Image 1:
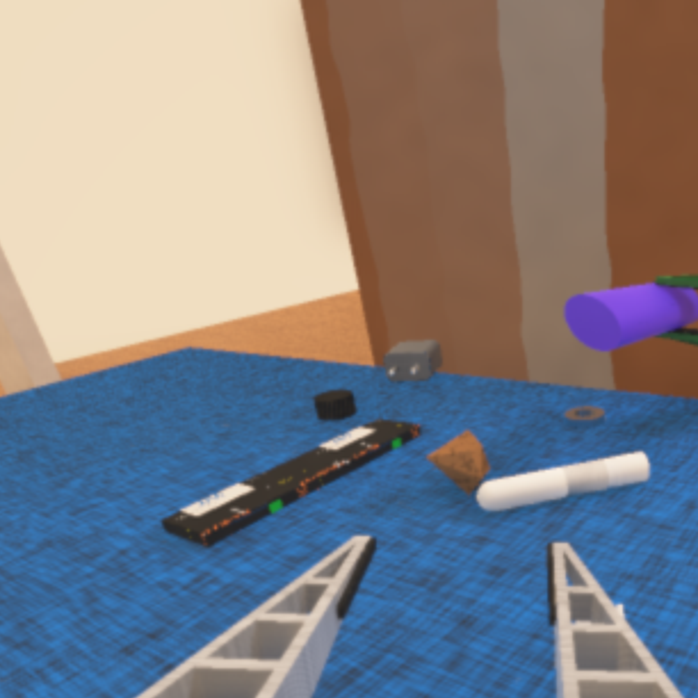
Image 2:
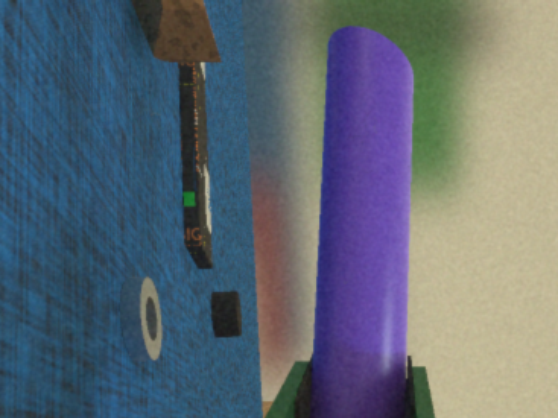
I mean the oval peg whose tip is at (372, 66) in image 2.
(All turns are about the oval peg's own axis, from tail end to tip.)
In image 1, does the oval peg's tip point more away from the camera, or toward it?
Toward
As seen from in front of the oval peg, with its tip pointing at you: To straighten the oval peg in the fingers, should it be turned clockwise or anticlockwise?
Anticlockwise
